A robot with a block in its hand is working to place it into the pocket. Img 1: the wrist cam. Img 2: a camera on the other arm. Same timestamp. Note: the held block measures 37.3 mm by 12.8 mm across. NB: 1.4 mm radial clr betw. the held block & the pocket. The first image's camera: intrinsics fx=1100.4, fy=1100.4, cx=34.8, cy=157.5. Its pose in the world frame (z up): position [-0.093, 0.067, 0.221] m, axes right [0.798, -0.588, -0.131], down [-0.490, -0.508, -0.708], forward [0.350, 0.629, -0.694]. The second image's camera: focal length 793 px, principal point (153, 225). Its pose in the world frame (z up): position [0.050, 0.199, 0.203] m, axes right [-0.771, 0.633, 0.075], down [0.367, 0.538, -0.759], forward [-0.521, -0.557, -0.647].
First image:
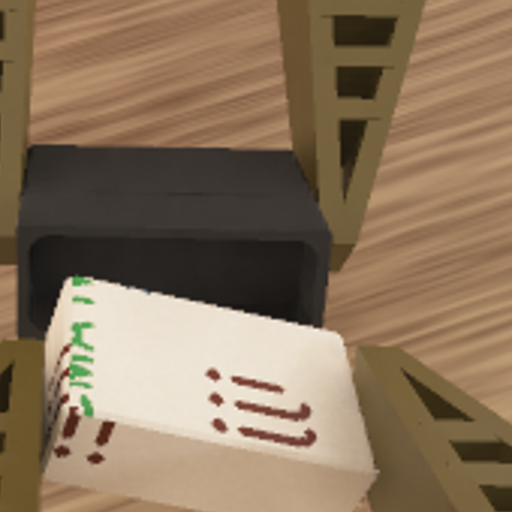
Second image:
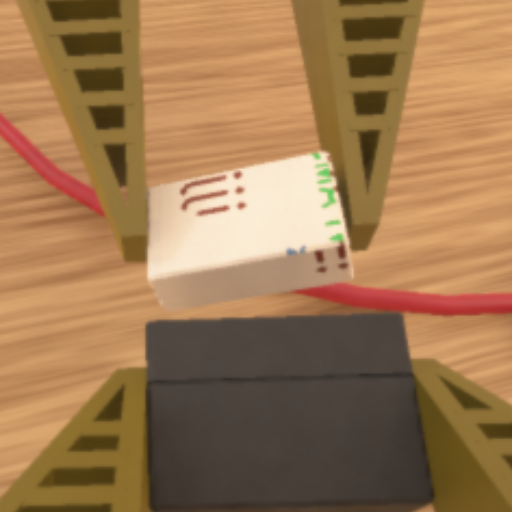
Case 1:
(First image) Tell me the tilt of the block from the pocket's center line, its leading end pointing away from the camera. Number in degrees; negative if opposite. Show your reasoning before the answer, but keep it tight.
Leading end at (192, 336)
20 mm back along its center line: (205, 456)
If it were straight, that would be at (207, 428)
The difference has a component of 30.0 px away from the camera
At about 7.19 px/mm, that's 30.0 / 7.19 = 4.2 mm
Its rear end leans asin(4.2 / 20) = 12° that way, so its leading end points towards the camera
So: -12
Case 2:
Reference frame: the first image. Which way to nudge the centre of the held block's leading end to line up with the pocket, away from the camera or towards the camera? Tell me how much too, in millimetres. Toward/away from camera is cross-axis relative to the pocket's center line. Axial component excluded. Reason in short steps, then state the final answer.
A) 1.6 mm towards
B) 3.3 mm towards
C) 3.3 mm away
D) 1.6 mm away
The first image: leading end at (192, 336), pocket at (170, 287)
The second image: leading end at (251, 280), pocket at (268, 334)
Let g be the gap along the axis, d the offset away from the first image's camera, and s the offset to the right in the first image
s ≈ 1.9 mm
In the first image it looks 6.7 mm out along the axis: 0.48 g + 0.88 d - 0.01 s = 6.7
In the second image it looks 10.2 mm out along the axis: 0.95 g - 0.3 d + 0.1 s = 10.2
Solving: g = 11.0 mm, d = 1.6 mm
So: A
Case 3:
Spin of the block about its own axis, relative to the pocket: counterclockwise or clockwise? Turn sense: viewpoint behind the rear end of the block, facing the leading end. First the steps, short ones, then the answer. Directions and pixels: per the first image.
Across its leading end, its midline runs from (59, 308) to (322, 364)
Matched to the pocket, that would run from (55, 333) to (331, 340)
So it's rolled about 14° clockwise
So: clockwise
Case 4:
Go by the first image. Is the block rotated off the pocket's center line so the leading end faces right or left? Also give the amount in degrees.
2° right
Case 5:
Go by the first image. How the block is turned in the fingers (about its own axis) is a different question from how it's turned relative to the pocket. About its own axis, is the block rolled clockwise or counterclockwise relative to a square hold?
clockwise
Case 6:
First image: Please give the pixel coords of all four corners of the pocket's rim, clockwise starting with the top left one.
(28, 234), (319, 241), (309, 339), (28, 331)
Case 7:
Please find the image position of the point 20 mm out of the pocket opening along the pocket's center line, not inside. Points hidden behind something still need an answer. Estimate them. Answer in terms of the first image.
(181, 365)
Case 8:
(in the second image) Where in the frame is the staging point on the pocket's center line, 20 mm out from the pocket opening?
(259, 234)
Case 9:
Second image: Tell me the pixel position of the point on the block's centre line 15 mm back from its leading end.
(244, 218)
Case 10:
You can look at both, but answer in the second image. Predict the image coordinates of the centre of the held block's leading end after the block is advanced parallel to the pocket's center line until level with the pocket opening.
(256, 336)
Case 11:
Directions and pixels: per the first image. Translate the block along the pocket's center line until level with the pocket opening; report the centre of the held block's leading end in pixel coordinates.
(185, 295)
